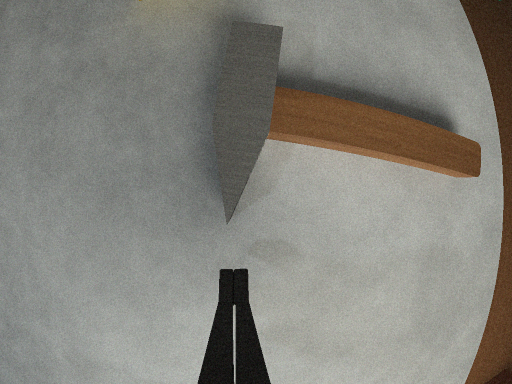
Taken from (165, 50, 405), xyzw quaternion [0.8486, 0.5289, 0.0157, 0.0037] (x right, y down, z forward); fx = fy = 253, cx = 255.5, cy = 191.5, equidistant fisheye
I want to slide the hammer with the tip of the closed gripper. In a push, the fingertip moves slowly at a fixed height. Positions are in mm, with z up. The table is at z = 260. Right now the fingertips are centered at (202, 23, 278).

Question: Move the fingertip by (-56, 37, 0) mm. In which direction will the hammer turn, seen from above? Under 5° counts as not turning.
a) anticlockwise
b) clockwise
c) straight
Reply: b

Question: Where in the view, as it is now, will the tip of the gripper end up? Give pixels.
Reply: (250, 144)

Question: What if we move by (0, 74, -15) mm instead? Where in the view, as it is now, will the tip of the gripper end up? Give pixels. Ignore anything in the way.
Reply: (347, 206)

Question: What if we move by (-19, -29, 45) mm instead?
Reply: (136, 296)
